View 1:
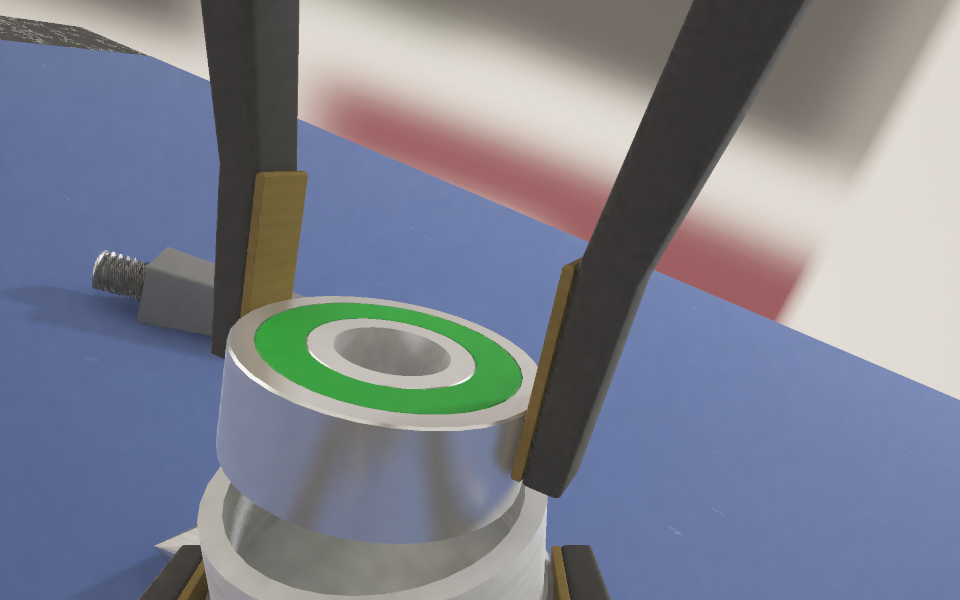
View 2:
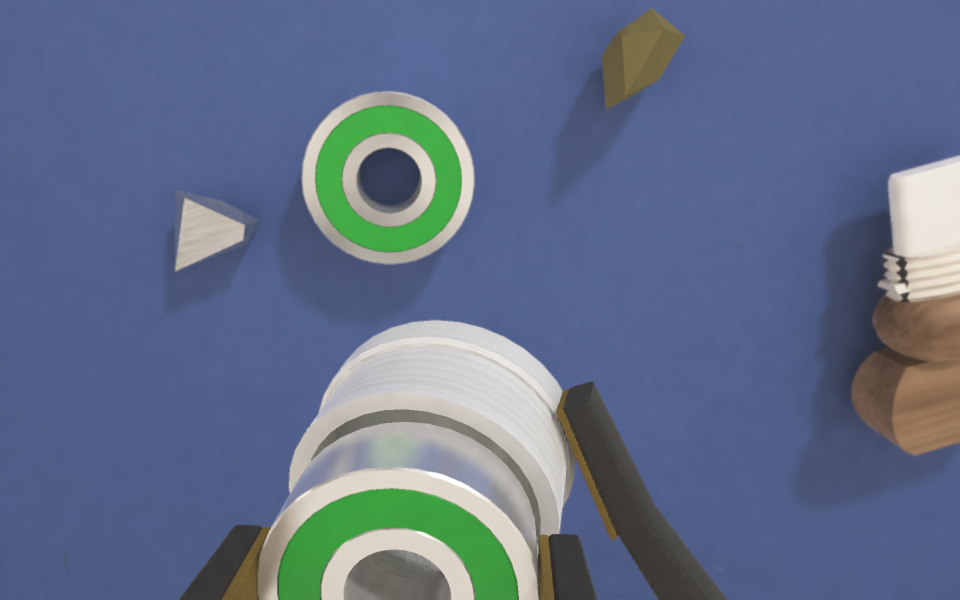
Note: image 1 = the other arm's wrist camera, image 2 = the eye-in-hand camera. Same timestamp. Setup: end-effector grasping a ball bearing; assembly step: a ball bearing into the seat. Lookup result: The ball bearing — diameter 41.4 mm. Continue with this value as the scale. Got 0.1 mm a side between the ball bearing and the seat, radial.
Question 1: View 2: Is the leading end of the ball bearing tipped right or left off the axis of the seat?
left

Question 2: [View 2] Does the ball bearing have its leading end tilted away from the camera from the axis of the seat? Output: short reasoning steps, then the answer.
If it were straight, the ball bearing would be seen about 46° from end-on
It's seen about 35° from end-on
Its rear end leans 46 - 35 = 11° toward the camera, so its leading end points away from the camera
=> yes
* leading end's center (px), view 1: x=375, y=447
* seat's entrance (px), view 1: x=377, y=483
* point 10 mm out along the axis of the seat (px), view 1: x=373, y=422
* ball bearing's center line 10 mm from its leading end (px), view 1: x=386, y=381
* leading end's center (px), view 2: x=410, y=537
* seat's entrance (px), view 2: x=420, y=512
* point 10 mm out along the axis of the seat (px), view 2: x=403, y=554
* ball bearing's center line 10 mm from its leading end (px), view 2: x=401, y=576
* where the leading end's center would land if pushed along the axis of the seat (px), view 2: x=419, y=512
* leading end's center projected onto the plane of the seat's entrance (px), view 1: x=377, y=483

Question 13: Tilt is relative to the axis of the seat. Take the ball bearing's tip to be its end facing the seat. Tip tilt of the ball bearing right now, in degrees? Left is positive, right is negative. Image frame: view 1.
+12°
